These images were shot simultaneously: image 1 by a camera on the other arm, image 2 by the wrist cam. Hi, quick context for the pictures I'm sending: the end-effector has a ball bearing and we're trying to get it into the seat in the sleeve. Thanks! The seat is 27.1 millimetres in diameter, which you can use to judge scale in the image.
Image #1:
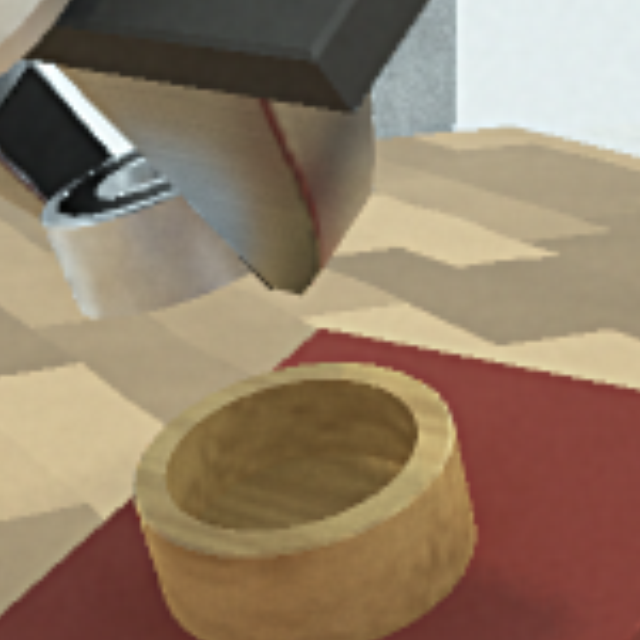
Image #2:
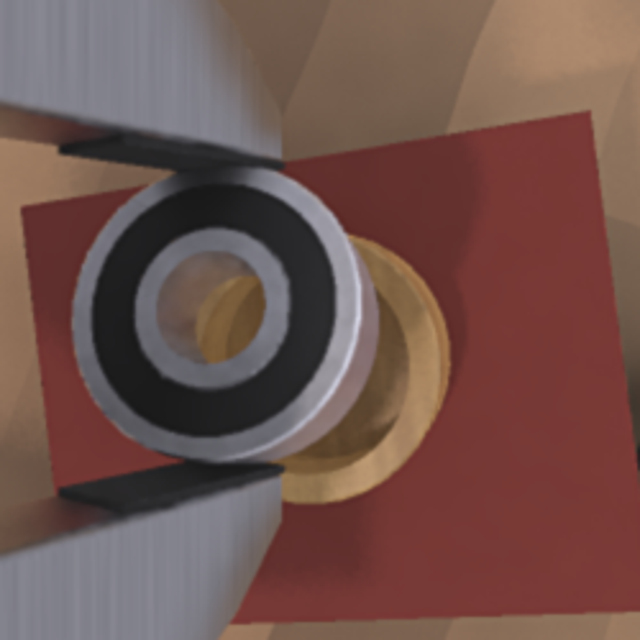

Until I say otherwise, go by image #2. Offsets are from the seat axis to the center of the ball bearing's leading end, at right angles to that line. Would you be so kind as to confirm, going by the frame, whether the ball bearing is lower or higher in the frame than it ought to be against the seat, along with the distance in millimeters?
Higher, 6.0 mm
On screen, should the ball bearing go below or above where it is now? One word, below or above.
below
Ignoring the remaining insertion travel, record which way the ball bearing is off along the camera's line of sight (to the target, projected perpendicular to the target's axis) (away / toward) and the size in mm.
Toward, 1.9 mm
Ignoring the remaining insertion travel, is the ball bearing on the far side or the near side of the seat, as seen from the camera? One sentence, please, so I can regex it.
It is on the near side.
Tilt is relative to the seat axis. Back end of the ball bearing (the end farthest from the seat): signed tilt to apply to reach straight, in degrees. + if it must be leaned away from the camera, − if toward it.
5°
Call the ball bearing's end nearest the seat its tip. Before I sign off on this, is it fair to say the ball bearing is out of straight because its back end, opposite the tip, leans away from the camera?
No
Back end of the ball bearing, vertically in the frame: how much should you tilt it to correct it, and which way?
12°, down
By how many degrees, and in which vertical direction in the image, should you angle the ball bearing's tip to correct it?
12° up
